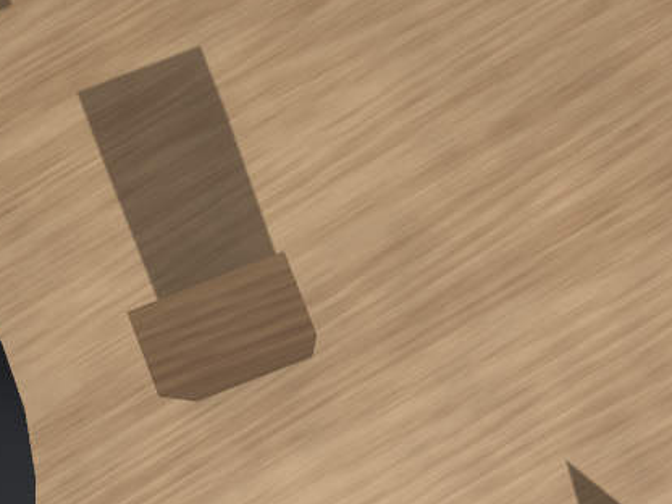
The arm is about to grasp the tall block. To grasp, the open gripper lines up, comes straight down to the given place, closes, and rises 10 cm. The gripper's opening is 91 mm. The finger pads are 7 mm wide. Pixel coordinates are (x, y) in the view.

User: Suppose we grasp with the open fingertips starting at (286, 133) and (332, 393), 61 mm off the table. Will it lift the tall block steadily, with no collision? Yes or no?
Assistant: No
